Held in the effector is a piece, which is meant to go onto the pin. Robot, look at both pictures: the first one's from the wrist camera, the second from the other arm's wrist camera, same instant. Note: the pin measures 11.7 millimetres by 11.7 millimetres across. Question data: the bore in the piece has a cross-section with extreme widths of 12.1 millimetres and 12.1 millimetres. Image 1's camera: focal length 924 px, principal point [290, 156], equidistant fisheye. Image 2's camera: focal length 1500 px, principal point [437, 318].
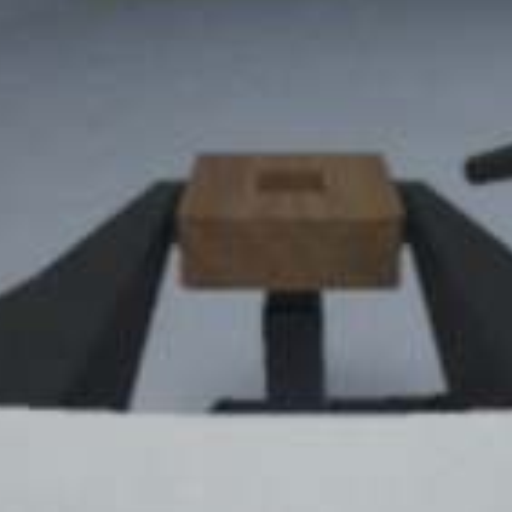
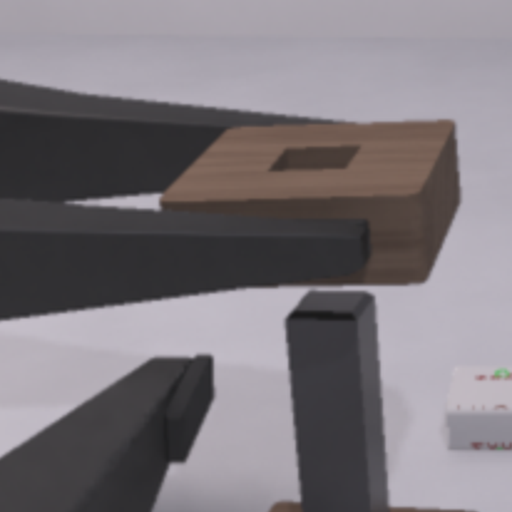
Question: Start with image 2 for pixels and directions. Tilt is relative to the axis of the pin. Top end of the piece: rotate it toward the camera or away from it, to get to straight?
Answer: Away
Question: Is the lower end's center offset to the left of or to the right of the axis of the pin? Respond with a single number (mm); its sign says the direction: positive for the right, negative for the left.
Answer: -0.1
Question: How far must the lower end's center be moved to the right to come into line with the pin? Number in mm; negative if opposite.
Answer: 0.1
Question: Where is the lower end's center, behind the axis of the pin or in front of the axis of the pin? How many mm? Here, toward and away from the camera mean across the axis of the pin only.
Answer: 0.0 mm
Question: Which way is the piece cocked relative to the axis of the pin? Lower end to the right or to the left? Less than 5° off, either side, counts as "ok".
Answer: ok
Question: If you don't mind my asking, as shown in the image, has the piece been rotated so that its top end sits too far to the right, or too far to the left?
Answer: Its top end sits 2° too far to the left.
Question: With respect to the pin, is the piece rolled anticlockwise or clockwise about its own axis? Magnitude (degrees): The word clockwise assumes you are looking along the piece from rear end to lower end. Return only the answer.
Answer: Anticlockwise, 3°
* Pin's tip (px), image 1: [292, 295]
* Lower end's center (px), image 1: [290, 248]
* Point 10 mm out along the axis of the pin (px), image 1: [290, 247]
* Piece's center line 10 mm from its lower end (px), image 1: [290, 199]
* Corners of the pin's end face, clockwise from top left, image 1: [269, 285], [317, 284], [316, 304], [266, 305]
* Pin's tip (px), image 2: [330, 300]
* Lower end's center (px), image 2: [325, 242]
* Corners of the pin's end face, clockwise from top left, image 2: [309, 290], [366, 291], [351, 311], [292, 310]
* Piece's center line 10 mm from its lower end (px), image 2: [317, 180]
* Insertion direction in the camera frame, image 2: [0.05, 0.94, 0.35]
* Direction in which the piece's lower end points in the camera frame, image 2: [0.08, 0.92, 0.38]
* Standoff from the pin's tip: 9.7 mm
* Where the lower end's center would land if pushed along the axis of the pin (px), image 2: [329, 300]
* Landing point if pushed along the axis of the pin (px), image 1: [292, 295]
